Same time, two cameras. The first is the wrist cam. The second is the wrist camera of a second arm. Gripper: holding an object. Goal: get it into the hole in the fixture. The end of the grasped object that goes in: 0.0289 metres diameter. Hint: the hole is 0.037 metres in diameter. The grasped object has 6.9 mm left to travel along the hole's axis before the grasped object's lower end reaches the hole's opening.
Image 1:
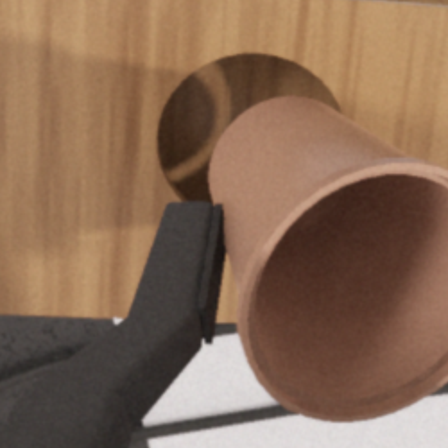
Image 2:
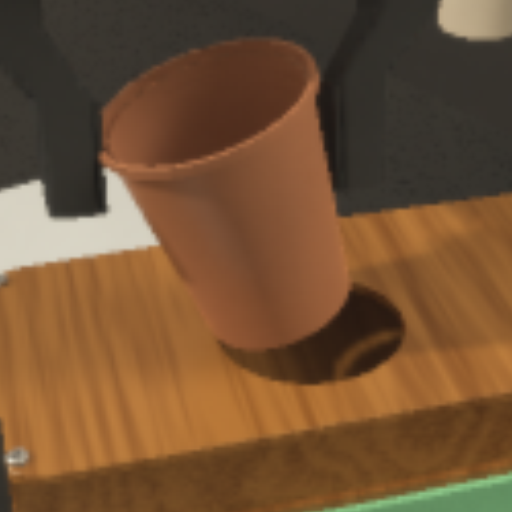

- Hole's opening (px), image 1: x=252, y=143
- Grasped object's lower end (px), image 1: x=284, y=168
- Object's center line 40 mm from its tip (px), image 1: x=364, y=274
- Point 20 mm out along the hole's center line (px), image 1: x=251, y=188
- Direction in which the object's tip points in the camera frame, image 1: [-0.36, -0.28, 0.89]
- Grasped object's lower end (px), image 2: x=278, y=298
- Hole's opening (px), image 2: x=311, y=327
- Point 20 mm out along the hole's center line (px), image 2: x=309, y=240
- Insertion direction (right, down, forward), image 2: [-0.03, 0.81, 0.59]
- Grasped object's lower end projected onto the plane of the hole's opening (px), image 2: x=279, y=327
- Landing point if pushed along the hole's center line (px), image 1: x=283, y=153
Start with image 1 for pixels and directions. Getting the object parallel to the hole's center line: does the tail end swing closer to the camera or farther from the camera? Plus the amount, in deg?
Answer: 0°
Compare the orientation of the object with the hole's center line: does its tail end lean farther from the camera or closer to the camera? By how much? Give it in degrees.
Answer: 0°
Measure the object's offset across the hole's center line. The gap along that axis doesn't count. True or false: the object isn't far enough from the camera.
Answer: False
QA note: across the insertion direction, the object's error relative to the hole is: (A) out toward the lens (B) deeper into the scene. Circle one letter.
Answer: B
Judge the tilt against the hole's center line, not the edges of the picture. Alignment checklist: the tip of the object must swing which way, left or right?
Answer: right
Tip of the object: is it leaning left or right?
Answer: Left.
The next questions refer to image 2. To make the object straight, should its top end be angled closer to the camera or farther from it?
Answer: It should be angled farther from the camera.
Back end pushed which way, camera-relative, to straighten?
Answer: Away from the camera.
